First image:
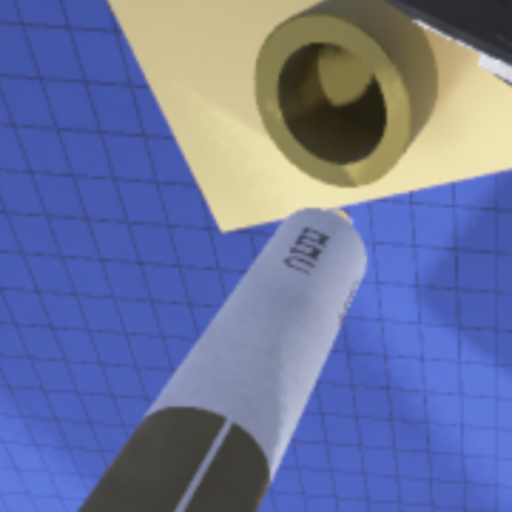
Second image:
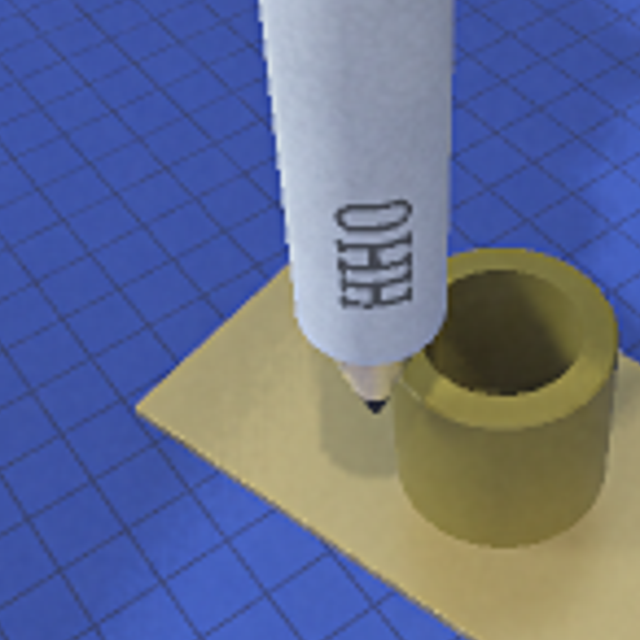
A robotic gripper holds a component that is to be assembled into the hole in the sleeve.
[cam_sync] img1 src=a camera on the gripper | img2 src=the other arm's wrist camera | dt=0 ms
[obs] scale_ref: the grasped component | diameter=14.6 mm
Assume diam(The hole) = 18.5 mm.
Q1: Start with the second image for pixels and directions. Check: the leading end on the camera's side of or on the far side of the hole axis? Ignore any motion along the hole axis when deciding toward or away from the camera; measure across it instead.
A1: Camera's side
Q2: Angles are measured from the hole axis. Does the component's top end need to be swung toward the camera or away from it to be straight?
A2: The top end needs to be swung away from the camera.
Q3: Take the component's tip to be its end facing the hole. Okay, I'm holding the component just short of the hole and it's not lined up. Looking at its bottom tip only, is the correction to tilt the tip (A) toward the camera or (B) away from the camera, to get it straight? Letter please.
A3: A
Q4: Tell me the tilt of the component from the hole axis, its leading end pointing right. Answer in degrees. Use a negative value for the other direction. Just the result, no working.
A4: -2
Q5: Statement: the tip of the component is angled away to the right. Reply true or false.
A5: false
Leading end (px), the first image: (344, 212)
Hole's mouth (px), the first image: (332, 106)
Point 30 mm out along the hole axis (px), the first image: (270, 159)
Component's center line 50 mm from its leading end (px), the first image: (270, 342)
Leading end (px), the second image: (375, 407)
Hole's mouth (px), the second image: (501, 330)
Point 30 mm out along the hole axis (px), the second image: (501, 134)
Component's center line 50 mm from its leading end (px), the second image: (360, 65)
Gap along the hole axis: 0.2 mm
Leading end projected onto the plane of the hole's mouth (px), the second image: (375, 408)
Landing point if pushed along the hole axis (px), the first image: (344, 212)
